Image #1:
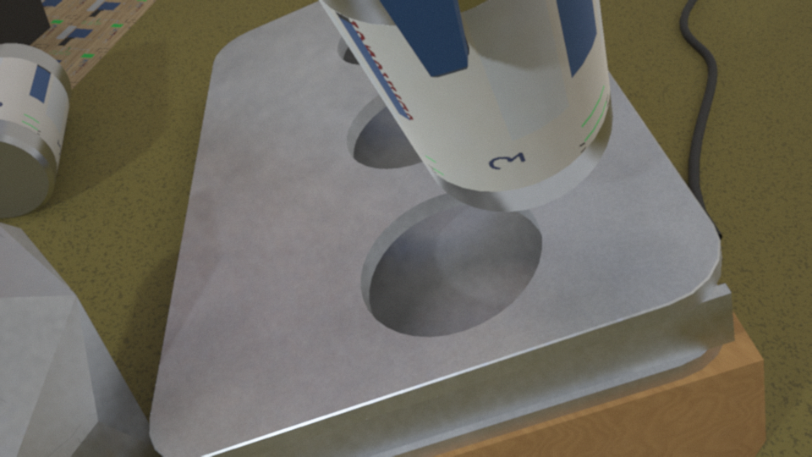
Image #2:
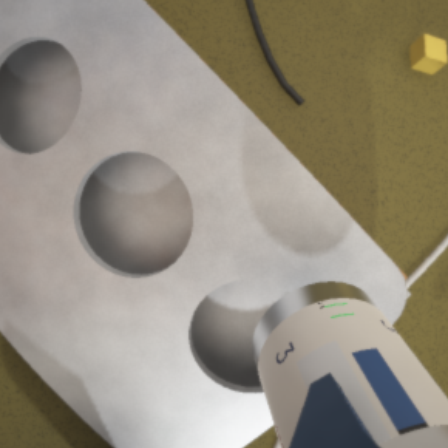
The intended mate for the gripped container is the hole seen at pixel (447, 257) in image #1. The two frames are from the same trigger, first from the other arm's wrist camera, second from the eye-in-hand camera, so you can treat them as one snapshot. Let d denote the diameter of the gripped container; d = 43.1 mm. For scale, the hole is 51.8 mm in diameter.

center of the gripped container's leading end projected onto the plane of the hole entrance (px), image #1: (549, 232)
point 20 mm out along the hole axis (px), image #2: (248, 358)
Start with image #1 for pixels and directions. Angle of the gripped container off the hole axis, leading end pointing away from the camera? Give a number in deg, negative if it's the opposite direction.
20
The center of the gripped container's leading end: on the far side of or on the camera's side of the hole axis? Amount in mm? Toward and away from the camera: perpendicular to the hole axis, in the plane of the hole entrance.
camera's side, 6 mm
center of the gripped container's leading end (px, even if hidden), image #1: (514, 129)
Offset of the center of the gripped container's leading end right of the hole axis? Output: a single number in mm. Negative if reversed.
27
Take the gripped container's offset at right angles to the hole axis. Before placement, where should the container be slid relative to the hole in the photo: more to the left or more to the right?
It should be slid more to the left.
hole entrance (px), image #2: (251, 339)
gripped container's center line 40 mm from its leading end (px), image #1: (472, 12)
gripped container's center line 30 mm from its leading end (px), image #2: (347, 395)
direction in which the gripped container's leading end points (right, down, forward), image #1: [0.33, 0.39, 0.86]
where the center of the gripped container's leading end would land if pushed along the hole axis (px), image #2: (307, 302)
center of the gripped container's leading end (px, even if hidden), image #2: (316, 334)
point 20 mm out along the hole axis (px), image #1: (422, 206)
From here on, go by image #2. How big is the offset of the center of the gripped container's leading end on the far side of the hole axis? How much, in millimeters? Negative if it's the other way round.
-15
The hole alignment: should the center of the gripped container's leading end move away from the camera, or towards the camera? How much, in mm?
away, 15 mm
